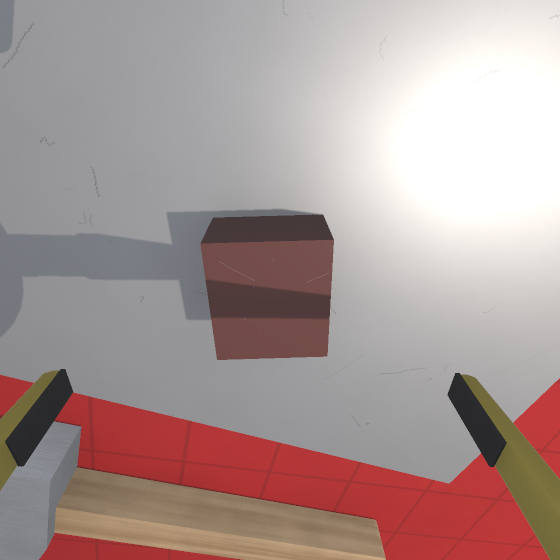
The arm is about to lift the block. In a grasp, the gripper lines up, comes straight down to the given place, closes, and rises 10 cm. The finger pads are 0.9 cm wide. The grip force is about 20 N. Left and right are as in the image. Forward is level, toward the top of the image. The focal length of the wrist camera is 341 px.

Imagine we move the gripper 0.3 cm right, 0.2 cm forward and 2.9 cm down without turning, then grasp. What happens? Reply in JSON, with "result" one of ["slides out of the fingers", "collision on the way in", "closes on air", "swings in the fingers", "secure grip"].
{"result": "closes on air"}
